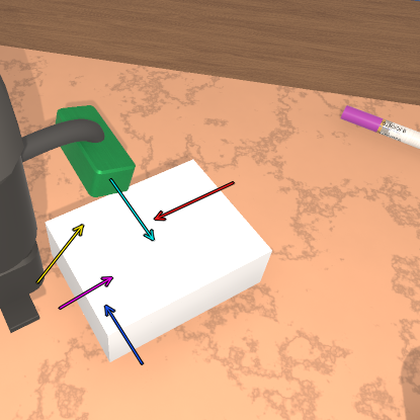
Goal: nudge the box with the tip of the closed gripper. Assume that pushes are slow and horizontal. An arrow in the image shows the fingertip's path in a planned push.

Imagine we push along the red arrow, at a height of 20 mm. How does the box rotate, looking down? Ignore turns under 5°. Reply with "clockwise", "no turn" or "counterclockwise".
counterclockwise
